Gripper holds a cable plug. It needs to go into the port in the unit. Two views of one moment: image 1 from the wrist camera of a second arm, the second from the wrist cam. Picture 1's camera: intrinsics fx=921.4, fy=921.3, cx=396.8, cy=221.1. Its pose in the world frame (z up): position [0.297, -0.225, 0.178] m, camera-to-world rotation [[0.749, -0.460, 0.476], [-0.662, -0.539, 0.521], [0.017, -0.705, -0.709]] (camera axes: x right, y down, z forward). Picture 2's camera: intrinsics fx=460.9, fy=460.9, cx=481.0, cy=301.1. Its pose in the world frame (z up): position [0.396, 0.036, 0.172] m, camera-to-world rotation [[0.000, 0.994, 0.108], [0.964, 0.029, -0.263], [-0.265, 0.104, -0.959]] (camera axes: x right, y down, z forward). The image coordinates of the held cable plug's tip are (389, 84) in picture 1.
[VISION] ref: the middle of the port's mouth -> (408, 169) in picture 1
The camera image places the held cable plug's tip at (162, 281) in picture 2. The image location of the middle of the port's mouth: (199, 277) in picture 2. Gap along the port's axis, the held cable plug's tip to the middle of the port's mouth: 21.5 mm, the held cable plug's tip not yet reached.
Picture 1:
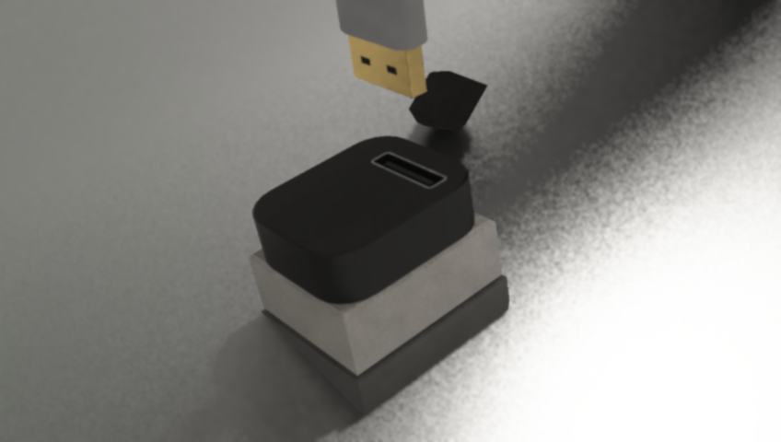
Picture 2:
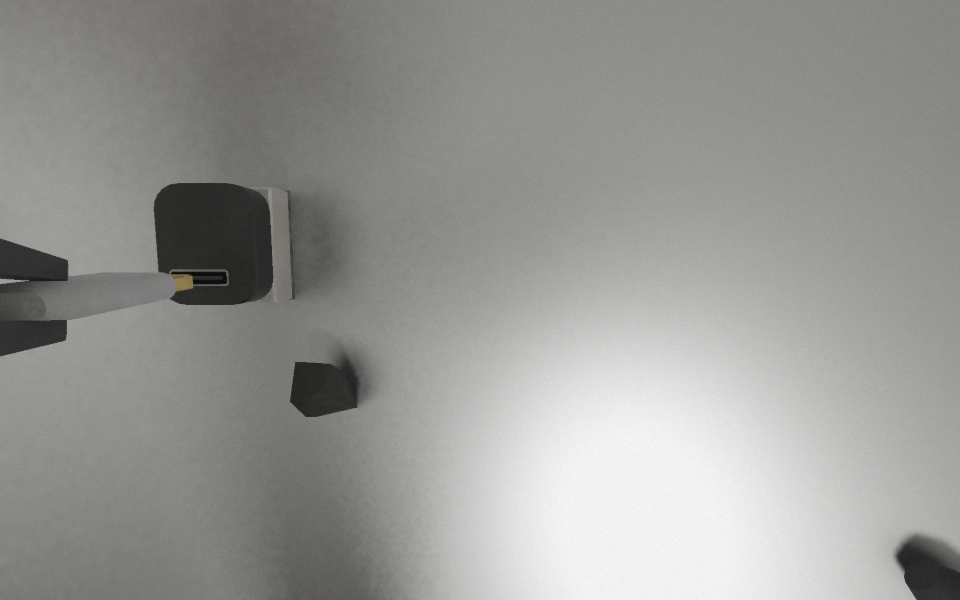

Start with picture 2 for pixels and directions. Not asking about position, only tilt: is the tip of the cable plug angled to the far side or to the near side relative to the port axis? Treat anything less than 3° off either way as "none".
none
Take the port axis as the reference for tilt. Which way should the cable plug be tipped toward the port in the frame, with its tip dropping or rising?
dropping
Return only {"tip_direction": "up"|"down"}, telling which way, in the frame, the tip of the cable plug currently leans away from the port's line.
{"tip_direction": "up"}
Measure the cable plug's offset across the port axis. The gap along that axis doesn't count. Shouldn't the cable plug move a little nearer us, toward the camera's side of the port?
No
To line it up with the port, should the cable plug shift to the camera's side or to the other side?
the other side
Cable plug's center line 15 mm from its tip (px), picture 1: (380, 18)
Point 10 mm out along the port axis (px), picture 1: (401, 131)
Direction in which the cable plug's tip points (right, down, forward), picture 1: [0.12, 0.84, 0.53]
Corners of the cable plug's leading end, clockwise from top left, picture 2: (130, 274), (192, 274), (193, 288), (131, 288)
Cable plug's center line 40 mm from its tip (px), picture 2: (46, 300)
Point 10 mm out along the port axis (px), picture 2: (181, 279)
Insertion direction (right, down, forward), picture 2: [0.00, -0.11, 0.99]
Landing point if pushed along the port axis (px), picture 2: (201, 277)
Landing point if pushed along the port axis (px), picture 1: (405, 168)
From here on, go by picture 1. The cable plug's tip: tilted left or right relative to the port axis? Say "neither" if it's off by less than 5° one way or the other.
neither
